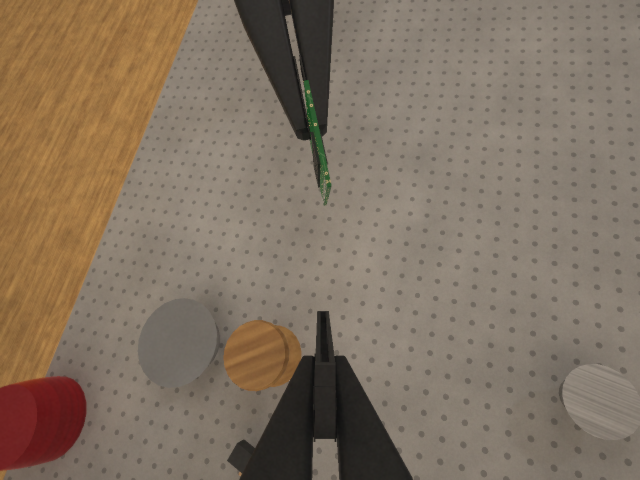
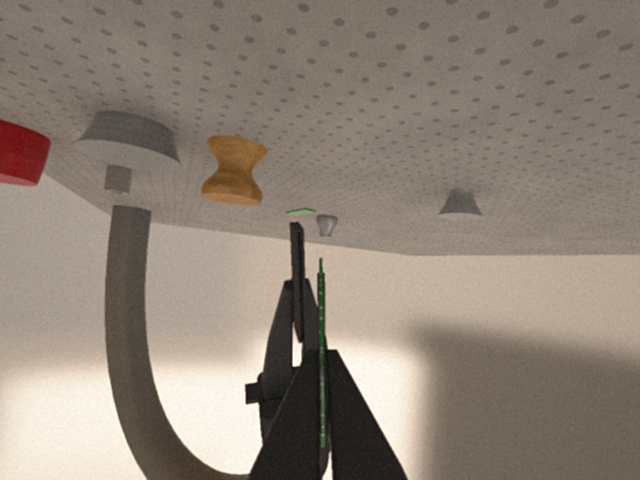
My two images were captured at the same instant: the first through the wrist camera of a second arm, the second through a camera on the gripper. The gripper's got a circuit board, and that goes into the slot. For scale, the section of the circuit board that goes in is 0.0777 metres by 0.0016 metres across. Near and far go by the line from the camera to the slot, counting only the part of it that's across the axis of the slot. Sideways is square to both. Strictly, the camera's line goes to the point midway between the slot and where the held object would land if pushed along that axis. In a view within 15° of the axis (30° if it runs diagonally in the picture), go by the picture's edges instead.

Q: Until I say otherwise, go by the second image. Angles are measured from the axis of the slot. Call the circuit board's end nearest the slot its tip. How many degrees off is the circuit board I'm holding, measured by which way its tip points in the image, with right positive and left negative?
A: 12°

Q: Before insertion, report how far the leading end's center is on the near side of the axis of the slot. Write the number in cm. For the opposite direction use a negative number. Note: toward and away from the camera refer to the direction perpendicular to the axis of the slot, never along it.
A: 0.19

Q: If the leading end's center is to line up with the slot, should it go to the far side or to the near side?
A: Far side

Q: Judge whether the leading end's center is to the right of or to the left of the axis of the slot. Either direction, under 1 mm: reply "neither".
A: Right

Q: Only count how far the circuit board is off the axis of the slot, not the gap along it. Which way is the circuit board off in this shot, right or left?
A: It's off to the right.

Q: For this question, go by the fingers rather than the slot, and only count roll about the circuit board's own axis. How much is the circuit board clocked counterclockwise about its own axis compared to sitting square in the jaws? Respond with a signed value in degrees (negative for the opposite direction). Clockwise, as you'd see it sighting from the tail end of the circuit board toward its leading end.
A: 0

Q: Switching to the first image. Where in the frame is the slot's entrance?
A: (323, 329)

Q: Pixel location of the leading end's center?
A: (326, 198)

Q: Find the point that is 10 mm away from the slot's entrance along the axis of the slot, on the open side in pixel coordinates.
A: (323, 306)

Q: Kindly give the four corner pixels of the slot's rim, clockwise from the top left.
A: (320, 311), (325, 311), (329, 360), (321, 360)

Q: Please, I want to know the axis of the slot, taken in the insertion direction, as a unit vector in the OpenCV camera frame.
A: [0.00, 1.00, 0.00]

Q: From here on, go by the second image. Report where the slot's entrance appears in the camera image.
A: (301, 289)

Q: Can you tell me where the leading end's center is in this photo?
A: (321, 328)

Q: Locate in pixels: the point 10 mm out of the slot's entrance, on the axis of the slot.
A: (303, 295)

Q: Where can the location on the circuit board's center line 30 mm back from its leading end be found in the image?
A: (322, 365)

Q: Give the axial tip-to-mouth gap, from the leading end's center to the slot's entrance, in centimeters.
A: 5.74 cm

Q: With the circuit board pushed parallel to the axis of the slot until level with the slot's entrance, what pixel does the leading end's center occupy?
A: (303, 285)

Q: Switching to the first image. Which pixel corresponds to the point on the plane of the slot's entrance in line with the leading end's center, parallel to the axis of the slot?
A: (326, 328)

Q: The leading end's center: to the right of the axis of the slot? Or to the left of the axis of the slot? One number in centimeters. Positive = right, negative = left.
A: 0.13

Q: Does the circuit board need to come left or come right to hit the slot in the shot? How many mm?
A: Left, 1.3 mm

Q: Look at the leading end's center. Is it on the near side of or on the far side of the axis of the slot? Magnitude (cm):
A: Far side, 0.25 cm
